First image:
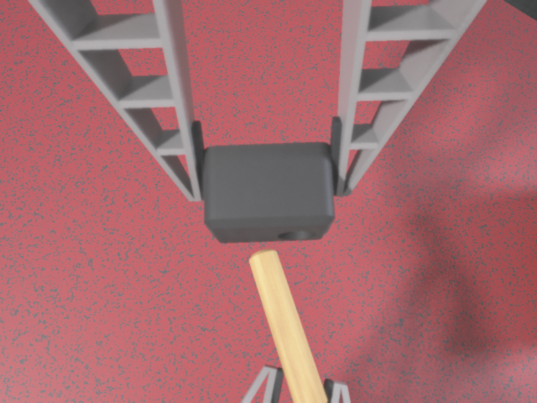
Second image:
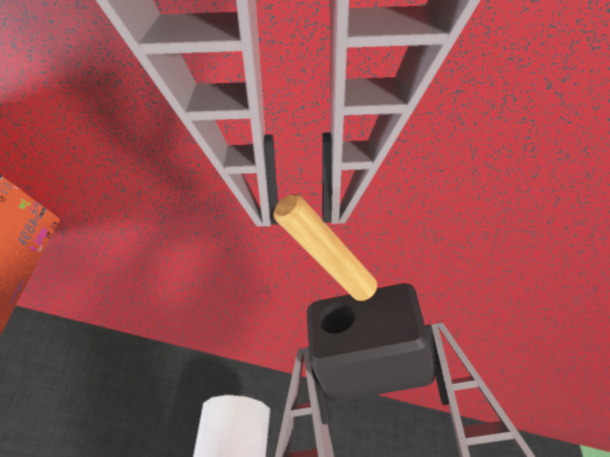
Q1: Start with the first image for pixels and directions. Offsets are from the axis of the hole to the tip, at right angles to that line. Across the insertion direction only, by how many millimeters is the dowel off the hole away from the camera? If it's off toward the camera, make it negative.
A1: +5.1 mm
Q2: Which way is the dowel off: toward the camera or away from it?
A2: Away from the camera, 5.1 mm.
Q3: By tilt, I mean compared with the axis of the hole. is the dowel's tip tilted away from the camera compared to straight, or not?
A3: yes
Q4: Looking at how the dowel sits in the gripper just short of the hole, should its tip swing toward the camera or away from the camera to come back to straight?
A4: Its tip should swing 5.4° toward the camera.
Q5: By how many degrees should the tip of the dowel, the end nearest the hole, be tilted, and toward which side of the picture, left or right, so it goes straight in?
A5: 16.2° to the right
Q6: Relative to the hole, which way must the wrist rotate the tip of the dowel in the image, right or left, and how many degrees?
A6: Right, 16.2 degrees
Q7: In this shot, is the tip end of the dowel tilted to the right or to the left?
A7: It's tilted to the left.
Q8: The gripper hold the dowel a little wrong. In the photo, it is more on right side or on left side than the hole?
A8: Left side
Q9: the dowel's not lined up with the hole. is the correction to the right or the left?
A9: to the right
